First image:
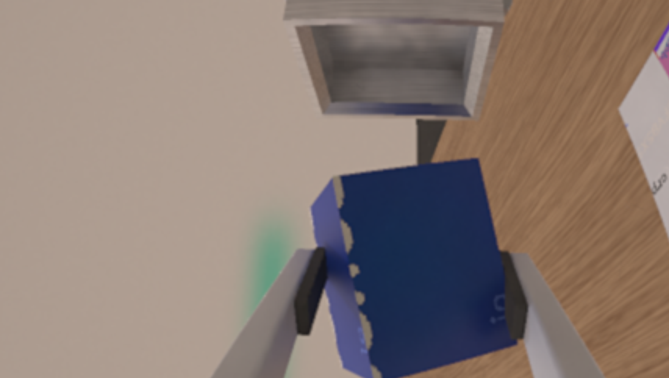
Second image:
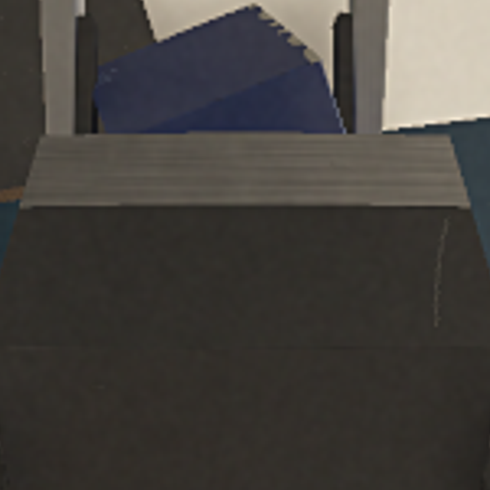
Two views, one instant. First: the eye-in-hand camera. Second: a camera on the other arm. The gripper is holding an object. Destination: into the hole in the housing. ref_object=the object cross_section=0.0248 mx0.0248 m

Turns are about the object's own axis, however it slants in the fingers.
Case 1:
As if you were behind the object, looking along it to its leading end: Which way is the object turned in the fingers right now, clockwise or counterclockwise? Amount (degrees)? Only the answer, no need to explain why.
19° clockwise
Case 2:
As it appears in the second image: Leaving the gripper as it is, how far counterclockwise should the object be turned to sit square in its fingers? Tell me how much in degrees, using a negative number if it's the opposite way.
-19
